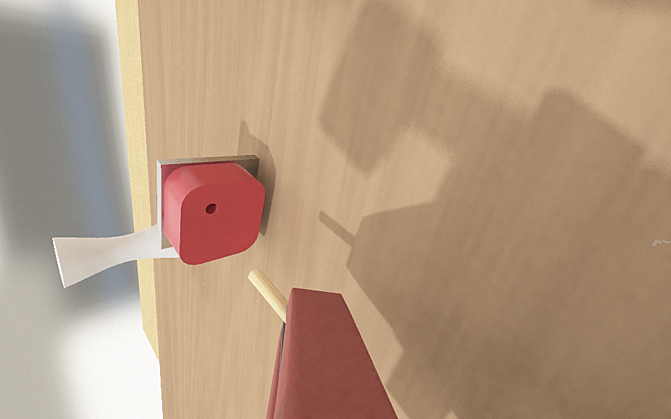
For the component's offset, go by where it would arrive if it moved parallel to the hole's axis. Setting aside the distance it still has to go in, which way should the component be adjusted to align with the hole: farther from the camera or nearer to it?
Farther
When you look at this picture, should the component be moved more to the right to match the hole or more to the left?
right
